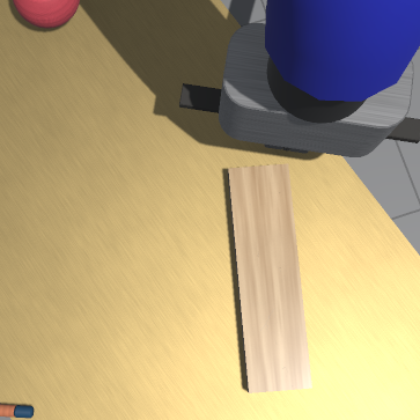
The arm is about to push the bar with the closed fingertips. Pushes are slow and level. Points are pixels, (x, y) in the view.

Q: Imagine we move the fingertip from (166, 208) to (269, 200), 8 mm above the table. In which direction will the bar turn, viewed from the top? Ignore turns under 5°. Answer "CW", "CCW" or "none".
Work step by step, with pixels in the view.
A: In the view, it goes mostly right.
The center of mass is at (268, 276).
The push's line passes above the center of mass.
Pushing right, above the center of mass, turns it clockwise.
Answer: CW
